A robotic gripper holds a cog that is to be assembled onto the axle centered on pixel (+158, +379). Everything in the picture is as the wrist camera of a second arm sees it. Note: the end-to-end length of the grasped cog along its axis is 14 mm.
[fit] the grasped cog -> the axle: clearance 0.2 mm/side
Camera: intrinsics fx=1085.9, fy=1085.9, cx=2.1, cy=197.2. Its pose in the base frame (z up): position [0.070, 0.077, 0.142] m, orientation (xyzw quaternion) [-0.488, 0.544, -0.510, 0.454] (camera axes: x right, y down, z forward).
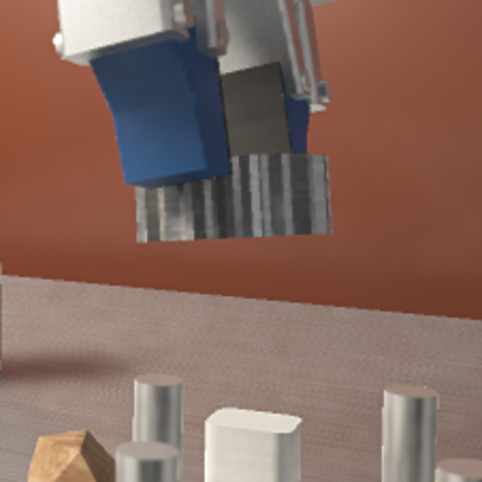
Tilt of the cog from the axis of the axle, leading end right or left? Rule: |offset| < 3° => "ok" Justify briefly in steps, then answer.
Leading end at [233, 237]
10 mm back along its center line: [230, 182]
If it were straight, that would be at [234, 182]
The difference has a component of 3.8 px left
At about 5.59 px/mm, that's 3.8 / 5.59 = 0.7 mm
Its top leans asin(0.7 / 10) = 4° that way, so its leading end points right
So: right
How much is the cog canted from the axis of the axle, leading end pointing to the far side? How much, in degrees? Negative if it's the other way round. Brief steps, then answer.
If it were straight, the cog would be seen about 84° from end-on
It's seen about 90° from end-on
Its top leans 90 - 84 = 6° to the far side, so its leading end points to the near side
So: -6
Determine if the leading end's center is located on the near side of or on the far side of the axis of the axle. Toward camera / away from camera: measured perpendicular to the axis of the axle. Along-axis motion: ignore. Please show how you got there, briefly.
Leading end at [233, 237], axle at [158, 379]
Gap along the axis ≈ 19.5 mm
Pushed straight on, it lands at [231, 342]
Its miss has a component of 39.7 px to the far side
Scale that way ≈ 1.24 px/mm
Offset = 39.7 / 1.24 = 32.0 mm
So: far side
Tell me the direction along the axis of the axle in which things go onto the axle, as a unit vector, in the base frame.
[0.00, 0.00, -1.00]
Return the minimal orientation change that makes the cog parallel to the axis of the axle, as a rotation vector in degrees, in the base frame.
[2, -6, 0]
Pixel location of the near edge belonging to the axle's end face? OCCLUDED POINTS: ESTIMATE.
[157, 385]
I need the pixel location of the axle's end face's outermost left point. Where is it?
[134, 378]
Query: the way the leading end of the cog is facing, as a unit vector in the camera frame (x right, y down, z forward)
[0.05, 1.00, -0.04]
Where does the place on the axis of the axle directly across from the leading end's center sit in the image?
[160, 256]
